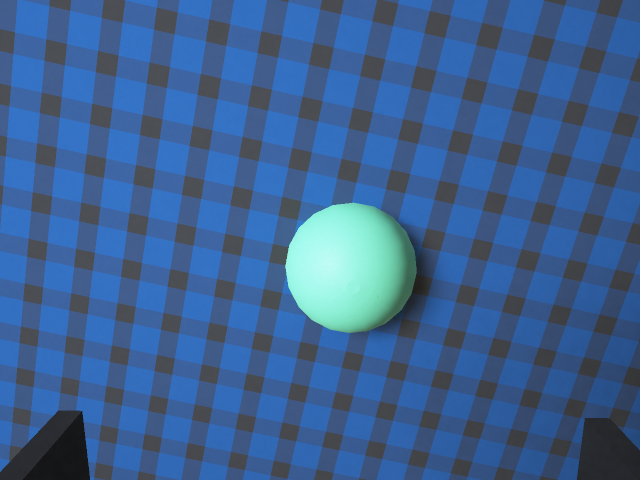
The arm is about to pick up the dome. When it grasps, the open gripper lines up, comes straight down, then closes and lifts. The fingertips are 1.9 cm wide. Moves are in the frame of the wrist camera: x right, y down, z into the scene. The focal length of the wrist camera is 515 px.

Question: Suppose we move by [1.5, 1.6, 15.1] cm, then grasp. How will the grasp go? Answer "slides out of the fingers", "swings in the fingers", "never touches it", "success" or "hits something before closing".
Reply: never touches it

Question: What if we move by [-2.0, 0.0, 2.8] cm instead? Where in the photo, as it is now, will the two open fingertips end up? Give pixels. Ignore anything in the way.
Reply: [62, 405] and [436, 410]

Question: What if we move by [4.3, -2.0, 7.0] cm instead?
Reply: [317, 304] and [600, 306]
